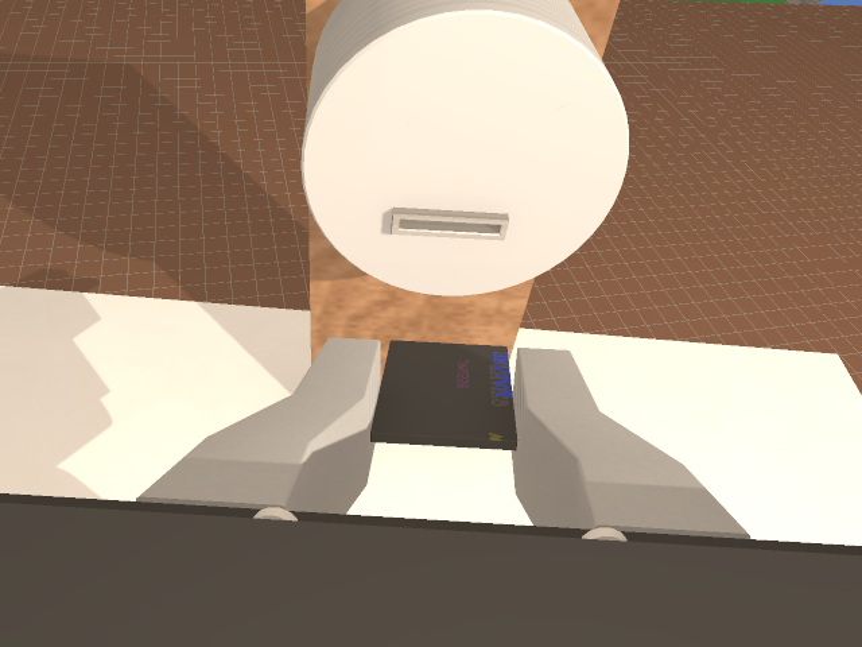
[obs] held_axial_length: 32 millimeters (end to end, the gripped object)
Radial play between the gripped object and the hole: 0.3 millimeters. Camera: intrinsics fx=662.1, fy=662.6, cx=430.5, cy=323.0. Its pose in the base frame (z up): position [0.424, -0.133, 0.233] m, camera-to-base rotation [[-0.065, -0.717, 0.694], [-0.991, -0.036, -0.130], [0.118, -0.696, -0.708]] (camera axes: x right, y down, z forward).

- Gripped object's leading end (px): (448, 347)
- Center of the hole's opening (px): (450, 227)
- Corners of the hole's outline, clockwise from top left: (400, 220), (501, 225), (499, 234), (399, 229)
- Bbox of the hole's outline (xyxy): [399, 220, 501, 234]
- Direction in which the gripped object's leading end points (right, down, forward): [0.05, -0.45, 0.89]
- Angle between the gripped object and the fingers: 0 degrees
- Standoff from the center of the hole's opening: 36.4 mm
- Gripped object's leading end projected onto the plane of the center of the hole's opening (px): (436, 236)
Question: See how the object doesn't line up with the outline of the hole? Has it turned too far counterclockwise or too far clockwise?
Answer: counterclockwise
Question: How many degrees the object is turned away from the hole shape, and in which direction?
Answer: 5° counterclockwise
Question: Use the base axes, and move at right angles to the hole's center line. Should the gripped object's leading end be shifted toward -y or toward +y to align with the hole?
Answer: -y
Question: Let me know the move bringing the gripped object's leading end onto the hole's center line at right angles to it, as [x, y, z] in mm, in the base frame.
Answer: [0.0, -3.1, 3.0]
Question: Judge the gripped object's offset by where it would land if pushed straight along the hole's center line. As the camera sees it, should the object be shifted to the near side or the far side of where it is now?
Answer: the near side
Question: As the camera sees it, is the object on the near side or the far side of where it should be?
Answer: the far side
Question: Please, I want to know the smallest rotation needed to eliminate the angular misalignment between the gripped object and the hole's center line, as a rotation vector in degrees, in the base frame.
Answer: [0, -18, 9]
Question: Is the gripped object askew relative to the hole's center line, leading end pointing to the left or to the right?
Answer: Right
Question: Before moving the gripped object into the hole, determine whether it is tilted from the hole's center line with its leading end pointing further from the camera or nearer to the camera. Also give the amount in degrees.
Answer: Further, 20 degrees
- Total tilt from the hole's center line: 20 degrees
